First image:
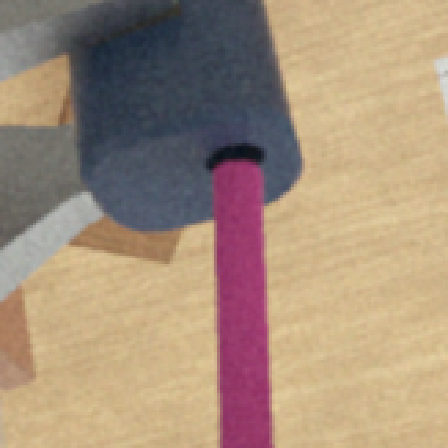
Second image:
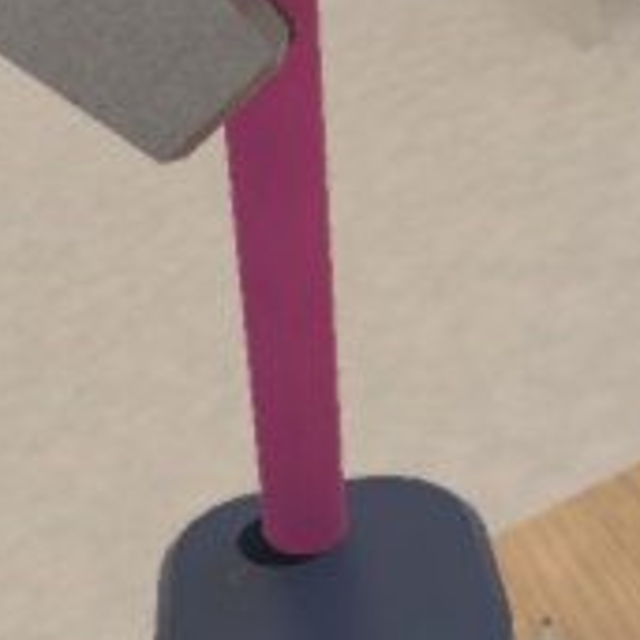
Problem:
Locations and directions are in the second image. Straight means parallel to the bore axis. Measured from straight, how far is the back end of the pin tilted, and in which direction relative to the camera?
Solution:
9°, toward the camera
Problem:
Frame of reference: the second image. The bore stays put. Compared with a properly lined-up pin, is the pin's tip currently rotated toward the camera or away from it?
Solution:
The tip is rotated 9° away from the camera.
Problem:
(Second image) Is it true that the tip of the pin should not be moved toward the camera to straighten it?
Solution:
No
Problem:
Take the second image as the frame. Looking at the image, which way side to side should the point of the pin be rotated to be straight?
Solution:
Right
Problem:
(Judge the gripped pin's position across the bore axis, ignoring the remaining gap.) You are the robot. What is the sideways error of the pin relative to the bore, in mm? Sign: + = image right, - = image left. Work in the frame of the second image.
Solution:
+1 mm
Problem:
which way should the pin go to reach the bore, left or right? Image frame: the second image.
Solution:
left
